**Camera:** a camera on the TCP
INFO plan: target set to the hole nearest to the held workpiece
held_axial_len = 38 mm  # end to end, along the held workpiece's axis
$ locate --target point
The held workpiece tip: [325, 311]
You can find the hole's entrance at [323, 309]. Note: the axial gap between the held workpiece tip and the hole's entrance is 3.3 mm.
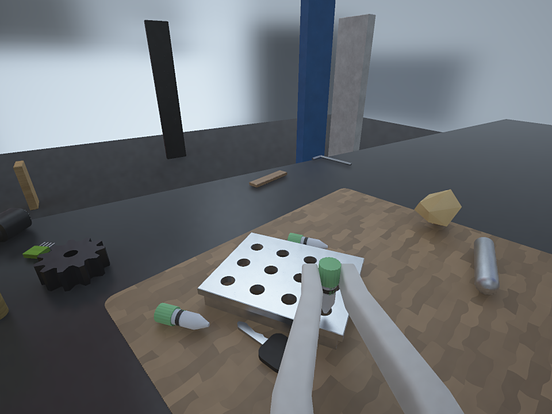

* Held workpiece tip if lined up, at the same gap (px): [323, 305]

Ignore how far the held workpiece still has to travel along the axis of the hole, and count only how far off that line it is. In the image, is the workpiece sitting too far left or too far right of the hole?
Right

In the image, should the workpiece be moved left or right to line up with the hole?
Left
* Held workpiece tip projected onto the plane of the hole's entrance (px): [324, 315]
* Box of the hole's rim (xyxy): [315, 303, 332, 315]

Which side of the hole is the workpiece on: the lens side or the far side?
the lens side
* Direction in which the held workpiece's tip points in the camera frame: [0.00, 0.90, 0.44]
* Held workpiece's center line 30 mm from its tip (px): [328, 274]
